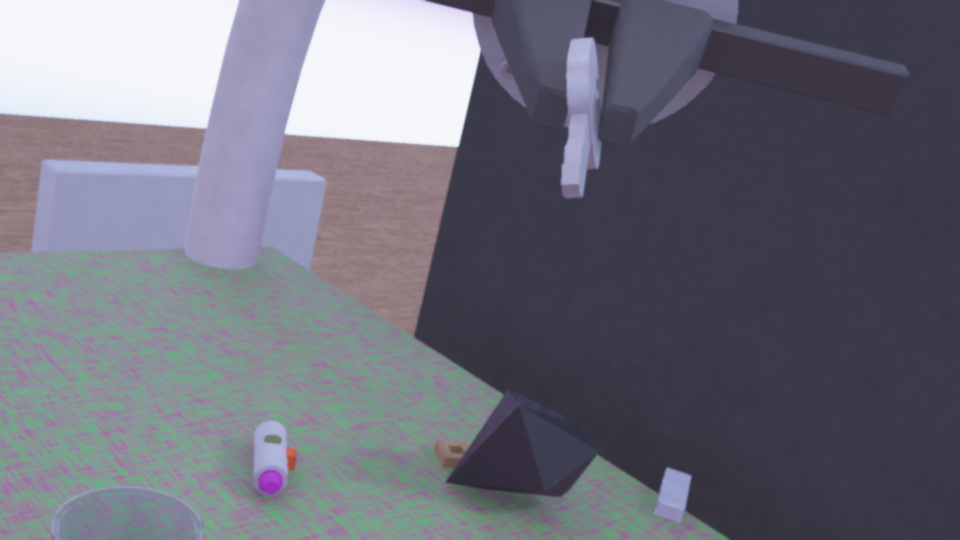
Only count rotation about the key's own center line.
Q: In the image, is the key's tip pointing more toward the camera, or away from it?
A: Toward
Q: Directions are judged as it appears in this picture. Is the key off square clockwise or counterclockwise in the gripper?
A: Counterclockwise
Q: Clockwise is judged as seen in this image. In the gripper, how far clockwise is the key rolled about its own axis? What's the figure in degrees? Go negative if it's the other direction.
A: -19
